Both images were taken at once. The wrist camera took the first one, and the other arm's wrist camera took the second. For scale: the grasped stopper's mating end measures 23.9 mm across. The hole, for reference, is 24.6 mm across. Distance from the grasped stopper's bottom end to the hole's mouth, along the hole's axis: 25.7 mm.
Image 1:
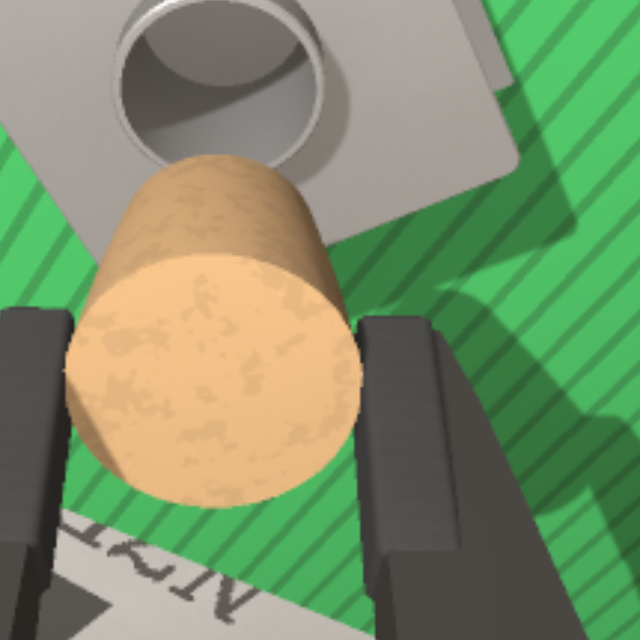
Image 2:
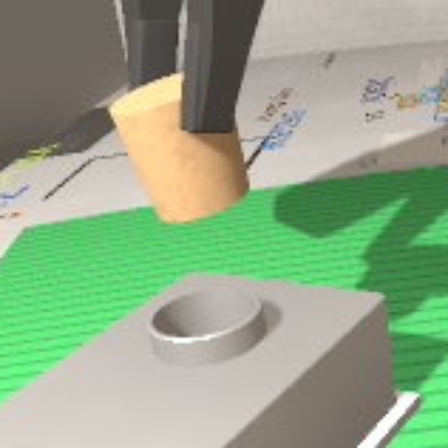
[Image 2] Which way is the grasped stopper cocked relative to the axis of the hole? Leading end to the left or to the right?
Right

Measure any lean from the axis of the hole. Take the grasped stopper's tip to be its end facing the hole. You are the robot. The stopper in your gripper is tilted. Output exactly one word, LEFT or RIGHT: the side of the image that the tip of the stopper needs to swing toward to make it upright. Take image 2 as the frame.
LEFT

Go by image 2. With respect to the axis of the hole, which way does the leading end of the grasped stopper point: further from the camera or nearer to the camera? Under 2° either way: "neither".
Further

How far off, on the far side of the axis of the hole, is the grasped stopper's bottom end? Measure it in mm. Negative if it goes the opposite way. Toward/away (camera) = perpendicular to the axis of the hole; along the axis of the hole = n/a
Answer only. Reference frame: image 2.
+2.5

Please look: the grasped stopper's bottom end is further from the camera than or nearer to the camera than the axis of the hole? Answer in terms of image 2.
Further
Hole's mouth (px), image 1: (218, 91)
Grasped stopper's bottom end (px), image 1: (218, 246)
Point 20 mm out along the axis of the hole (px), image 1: (214, 174)
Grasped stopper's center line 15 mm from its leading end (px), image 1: (215, 318)
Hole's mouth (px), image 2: (203, 311)
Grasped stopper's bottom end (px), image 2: (203, 199)
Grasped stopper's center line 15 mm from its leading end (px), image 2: (182, 138)
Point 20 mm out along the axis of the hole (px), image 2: (186, 231)
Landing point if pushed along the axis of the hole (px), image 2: (224, 302)
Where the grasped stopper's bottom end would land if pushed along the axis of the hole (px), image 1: (222, 131)
